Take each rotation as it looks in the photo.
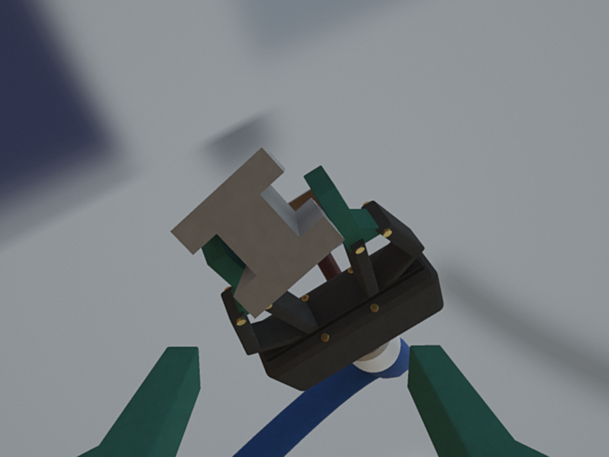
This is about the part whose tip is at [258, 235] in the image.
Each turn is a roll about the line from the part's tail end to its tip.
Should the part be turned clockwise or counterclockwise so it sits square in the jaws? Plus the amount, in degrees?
10° clockwise
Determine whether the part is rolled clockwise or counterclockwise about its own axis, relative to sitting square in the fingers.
counterclockwise
